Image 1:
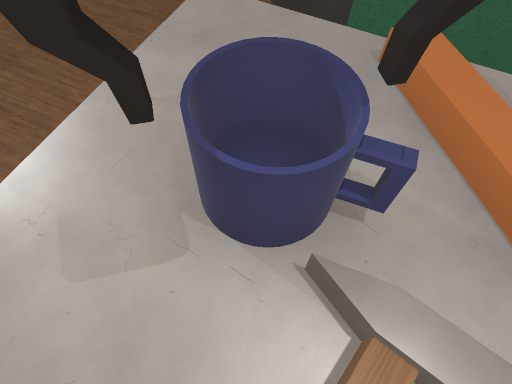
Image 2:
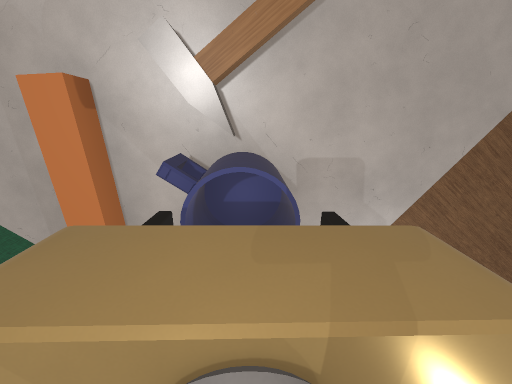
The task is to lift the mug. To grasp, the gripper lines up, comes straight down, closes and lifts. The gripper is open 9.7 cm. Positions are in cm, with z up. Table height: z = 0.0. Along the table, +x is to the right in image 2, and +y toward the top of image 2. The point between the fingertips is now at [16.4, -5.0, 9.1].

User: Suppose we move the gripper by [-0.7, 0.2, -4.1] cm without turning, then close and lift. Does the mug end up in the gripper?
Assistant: Yes

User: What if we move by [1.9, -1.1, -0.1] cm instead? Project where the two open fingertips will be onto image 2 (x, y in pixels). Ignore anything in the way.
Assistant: [203, 234] and [346, 234]

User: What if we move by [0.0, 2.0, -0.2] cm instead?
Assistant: [170, 189] and [322, 190]

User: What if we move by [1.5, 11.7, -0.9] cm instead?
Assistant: [182, 10] and [362, 16]

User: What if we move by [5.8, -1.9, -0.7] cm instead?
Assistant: [262, 238] and [395, 238]

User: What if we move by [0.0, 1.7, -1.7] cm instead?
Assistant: [177, 186] and [315, 187]

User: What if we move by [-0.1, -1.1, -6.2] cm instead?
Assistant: [194, 202] and [298, 202]

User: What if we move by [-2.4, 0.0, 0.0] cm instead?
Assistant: [135, 219] and [284, 220]

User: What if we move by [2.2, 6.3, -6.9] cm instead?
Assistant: [216, 118] and [327, 120]
